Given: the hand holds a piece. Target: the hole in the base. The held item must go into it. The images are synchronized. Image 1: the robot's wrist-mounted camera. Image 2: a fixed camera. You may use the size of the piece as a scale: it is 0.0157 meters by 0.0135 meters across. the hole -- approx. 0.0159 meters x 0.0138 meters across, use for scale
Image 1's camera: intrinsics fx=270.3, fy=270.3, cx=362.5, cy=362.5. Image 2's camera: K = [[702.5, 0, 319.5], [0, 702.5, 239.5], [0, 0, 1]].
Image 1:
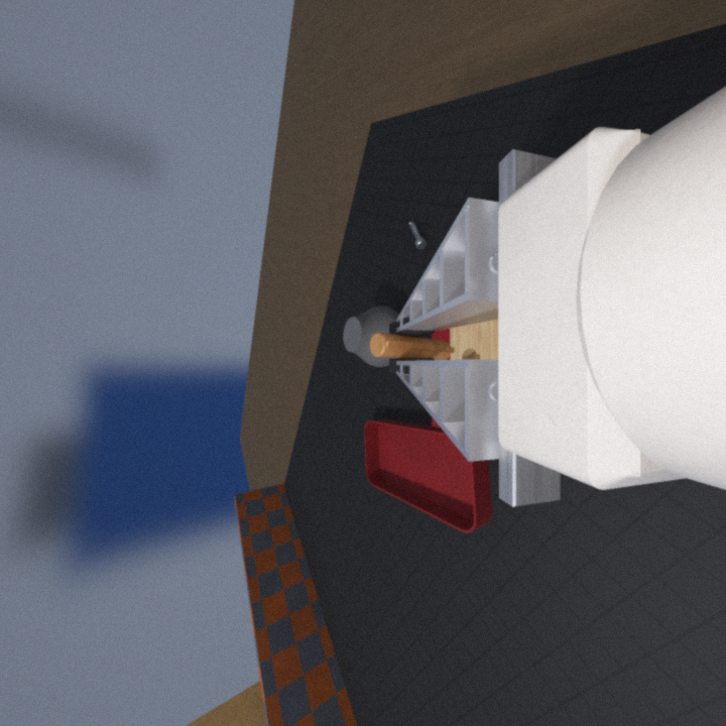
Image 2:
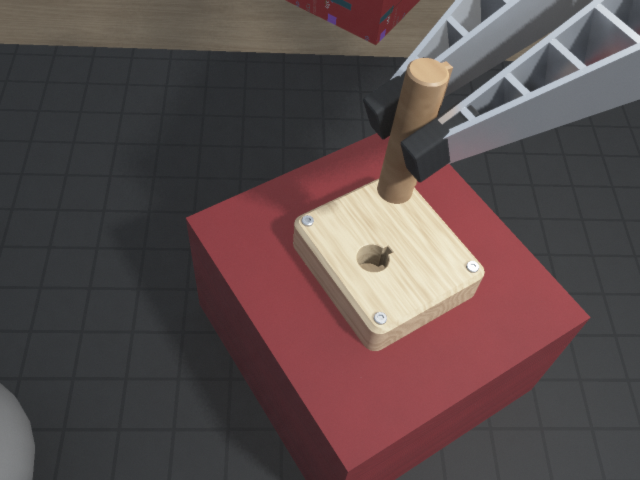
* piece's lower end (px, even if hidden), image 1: [443, 350]
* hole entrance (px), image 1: [469, 357]
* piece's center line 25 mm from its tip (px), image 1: [418, 348]
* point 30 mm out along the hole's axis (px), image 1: [442, 356]
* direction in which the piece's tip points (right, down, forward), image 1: [0.81, 0.03, 0.59]
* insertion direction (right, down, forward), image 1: [0.84, 0.01, 0.55]
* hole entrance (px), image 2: [372, 257]
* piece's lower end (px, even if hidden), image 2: [394, 191]
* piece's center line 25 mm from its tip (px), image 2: [407, 145]
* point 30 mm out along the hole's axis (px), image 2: [382, 215]
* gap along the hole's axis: 37.0 mm
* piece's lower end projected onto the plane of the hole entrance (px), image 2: [380, 245]
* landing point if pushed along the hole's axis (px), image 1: [476, 352]

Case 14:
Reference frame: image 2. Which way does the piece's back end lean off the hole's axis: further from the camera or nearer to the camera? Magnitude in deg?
3.0 deg further

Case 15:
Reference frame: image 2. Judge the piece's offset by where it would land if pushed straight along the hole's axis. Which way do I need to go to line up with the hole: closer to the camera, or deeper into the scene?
Closer to the camera.

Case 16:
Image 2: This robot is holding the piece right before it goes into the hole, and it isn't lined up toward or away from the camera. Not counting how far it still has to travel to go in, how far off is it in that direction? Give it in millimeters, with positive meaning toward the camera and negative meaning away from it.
-7.0 mm

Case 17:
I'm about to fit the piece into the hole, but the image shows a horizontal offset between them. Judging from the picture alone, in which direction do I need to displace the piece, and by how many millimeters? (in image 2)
Left, 2.1 mm.

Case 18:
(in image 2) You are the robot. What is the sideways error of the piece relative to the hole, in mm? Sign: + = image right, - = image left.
+2.1 mm

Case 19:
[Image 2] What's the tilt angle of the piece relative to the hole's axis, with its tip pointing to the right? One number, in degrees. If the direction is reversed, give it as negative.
-1.3
